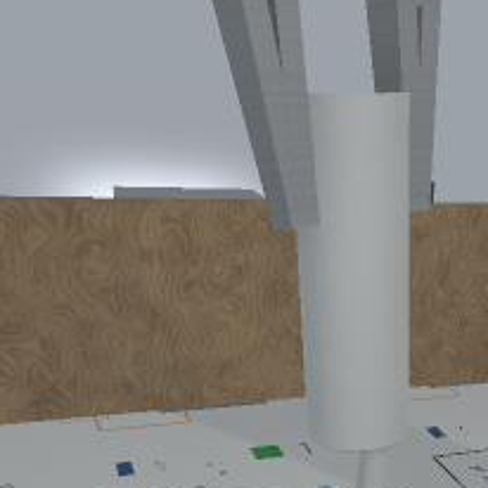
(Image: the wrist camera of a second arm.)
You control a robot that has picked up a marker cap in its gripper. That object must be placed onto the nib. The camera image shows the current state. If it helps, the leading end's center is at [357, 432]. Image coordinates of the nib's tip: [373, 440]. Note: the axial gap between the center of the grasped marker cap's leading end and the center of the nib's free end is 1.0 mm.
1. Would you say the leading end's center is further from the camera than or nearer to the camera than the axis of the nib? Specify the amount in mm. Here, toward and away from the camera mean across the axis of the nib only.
further, 0.6 mm

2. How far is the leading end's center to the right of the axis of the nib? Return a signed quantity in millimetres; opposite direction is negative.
-2.2

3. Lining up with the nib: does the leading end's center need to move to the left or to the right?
right

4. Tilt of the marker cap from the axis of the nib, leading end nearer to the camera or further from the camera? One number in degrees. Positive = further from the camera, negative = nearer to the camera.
-3

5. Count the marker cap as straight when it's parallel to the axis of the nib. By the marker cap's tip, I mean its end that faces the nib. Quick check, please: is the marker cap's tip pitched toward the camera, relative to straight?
Yes

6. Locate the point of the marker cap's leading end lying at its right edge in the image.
[407, 431]

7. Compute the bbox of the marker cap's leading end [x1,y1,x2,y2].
[307, 413, 407, 452]

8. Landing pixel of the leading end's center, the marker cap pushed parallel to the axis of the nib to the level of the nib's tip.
[357, 438]
